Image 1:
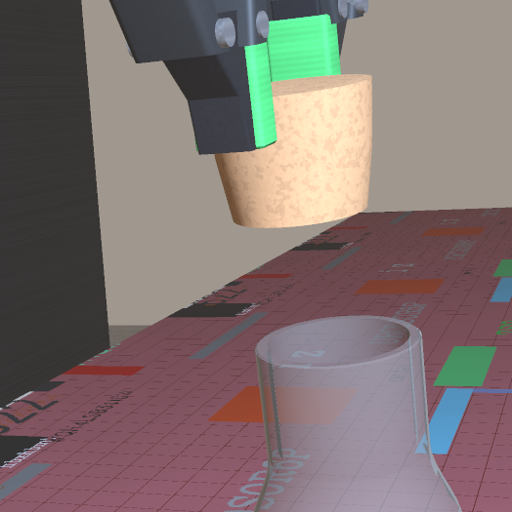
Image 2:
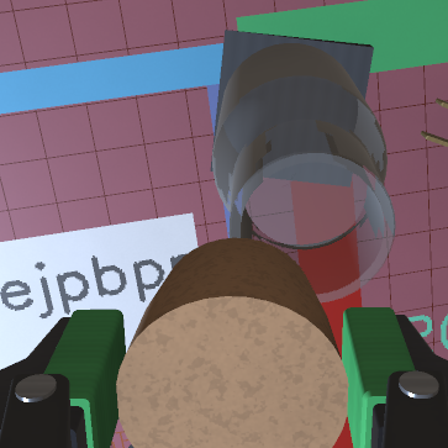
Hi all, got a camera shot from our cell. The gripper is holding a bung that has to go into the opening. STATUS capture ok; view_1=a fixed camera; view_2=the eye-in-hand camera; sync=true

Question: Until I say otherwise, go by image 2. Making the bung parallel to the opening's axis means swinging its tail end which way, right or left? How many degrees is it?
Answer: 0.0°
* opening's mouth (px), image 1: [337, 339]
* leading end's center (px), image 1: [299, 212]
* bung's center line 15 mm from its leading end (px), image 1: [291, 136]
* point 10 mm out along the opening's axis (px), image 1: [333, 295]
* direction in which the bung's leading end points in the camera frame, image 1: [0.13, 0.95, 0.28]
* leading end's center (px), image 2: [237, 308]
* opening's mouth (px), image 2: [312, 230]
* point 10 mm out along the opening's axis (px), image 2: [316, 250]
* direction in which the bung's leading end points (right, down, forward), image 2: [-0.01, -0.30, 0.95]
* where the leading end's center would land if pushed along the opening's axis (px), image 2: [240, 232]
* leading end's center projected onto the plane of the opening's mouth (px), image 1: [315, 363]
